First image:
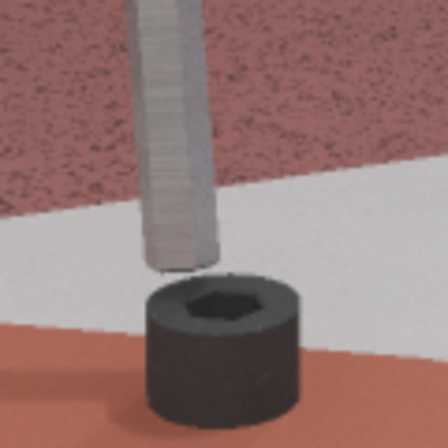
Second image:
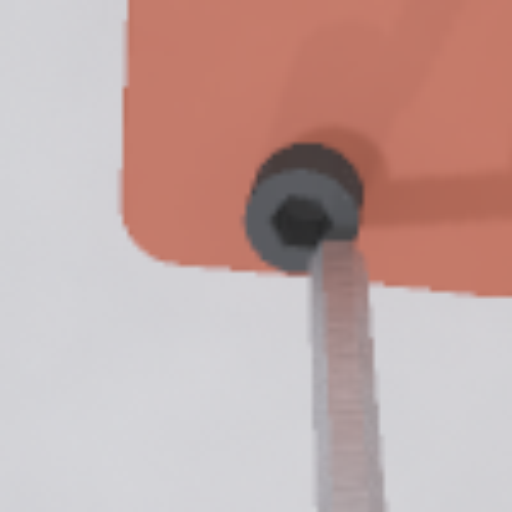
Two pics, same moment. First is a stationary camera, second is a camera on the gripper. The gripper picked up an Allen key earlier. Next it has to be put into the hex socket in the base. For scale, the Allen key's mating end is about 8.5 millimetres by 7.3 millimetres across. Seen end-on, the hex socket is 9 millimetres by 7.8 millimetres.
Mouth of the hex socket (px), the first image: (223, 303)
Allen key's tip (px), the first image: (183, 266)
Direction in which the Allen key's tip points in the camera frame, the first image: [0.05, 0.99, 0.11]
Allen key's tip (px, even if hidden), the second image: (337, 259)
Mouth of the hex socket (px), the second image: (301, 223)
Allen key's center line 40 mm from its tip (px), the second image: (347, 442)
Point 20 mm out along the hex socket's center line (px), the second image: (288, 283)
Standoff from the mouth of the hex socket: 2 mm
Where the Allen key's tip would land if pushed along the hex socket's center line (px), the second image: (338, 253)
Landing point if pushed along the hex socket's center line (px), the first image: (183, 284)
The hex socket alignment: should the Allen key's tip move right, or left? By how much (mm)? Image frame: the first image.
Right, 4 mm
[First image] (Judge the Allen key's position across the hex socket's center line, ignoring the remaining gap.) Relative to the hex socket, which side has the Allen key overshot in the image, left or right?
Left
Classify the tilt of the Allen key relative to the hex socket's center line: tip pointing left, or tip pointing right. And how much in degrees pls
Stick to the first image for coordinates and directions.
Right, 3.4°
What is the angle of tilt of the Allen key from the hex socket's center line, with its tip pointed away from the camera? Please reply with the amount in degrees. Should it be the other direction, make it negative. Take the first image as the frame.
-10.9
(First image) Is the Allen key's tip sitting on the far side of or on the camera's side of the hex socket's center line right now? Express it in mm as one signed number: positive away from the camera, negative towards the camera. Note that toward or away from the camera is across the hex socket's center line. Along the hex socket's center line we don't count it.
6
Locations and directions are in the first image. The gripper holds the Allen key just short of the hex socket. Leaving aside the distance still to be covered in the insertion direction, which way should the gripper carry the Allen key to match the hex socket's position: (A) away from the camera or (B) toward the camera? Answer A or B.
B
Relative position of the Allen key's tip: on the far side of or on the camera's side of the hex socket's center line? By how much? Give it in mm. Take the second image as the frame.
Far side, 4 mm
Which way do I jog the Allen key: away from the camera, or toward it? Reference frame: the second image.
toward
